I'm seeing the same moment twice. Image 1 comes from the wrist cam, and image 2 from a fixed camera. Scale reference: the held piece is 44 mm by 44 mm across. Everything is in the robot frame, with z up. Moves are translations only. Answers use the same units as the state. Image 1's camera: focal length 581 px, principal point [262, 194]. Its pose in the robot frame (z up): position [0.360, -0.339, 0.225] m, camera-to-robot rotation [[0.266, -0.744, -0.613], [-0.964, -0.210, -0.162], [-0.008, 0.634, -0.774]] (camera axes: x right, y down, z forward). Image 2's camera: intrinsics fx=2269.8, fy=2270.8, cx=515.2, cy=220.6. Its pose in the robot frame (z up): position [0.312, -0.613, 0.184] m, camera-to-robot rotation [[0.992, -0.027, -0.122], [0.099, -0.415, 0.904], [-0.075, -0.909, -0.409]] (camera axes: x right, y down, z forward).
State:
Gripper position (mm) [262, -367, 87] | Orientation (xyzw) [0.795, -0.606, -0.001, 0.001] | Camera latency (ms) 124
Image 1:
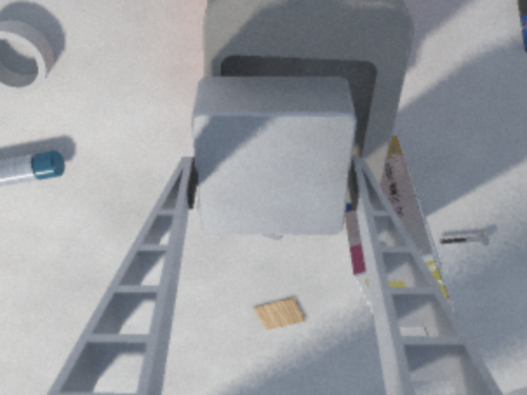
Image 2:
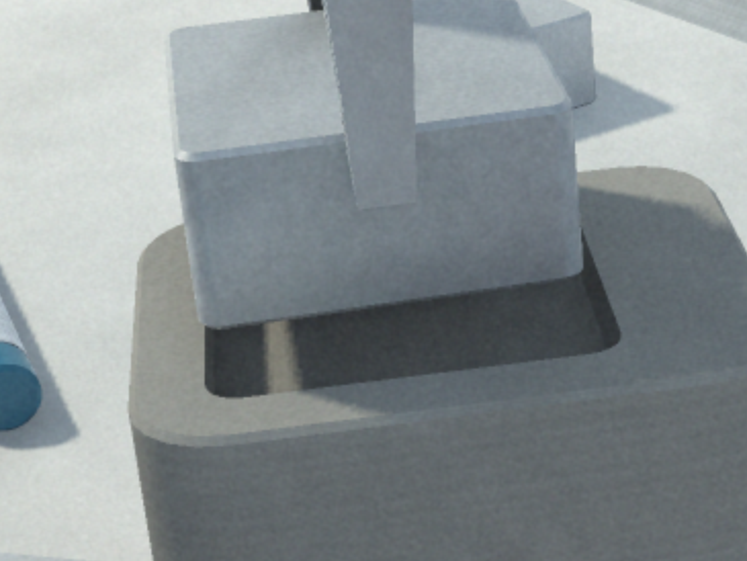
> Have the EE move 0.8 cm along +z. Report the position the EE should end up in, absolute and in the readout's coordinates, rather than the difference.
[262, -367, 95]
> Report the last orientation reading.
[0.795, -0.606, -0.001, 0.001]
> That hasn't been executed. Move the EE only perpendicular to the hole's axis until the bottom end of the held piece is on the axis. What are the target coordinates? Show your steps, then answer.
Now at [262, -367, 87]
Move by [4, -6, 0]
x: 262 + 4 = 266
y: -367 - 6 = -373
z: 87 + 0 = 87
Answer: [266, -373, 87]
